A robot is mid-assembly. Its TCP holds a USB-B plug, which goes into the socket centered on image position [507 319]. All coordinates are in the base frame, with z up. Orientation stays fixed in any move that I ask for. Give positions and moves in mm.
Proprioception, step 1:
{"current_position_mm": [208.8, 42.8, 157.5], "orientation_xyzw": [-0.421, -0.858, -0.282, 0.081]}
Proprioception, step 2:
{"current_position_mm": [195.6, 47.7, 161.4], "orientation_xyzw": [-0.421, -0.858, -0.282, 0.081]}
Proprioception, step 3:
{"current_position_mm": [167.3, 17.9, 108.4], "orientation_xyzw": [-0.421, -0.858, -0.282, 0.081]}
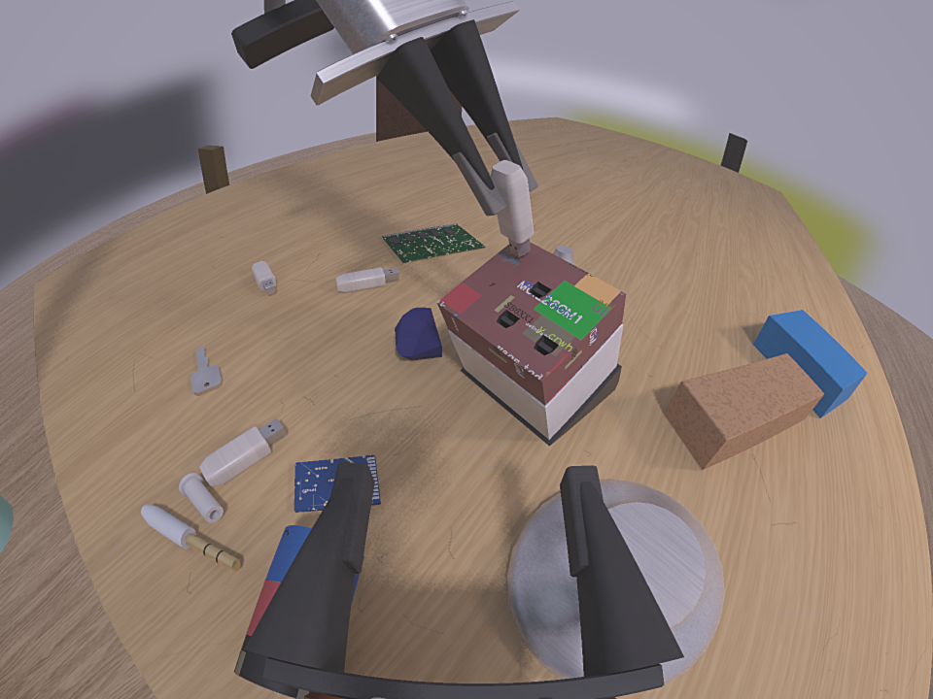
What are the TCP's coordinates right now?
[167.3, 17.9, 108.4]
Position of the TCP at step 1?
[208.8, 42.8, 157.5]
